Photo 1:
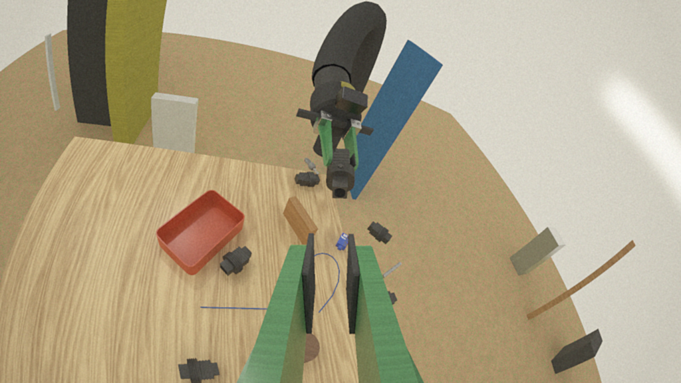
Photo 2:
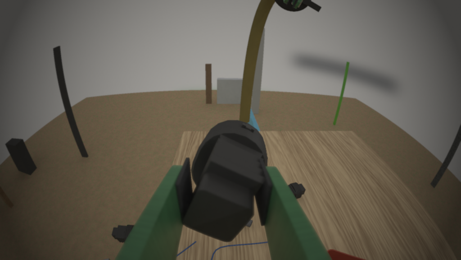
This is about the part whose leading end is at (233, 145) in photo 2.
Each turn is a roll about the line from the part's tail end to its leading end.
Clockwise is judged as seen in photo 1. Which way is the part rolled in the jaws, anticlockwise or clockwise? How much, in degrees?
Anticlockwise, 23°

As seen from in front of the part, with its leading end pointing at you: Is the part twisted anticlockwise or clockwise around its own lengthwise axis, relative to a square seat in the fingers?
Anticlockwise

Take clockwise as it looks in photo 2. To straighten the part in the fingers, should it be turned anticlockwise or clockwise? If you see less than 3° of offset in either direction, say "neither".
Anticlockwise

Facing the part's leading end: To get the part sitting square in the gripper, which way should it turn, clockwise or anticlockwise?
Clockwise
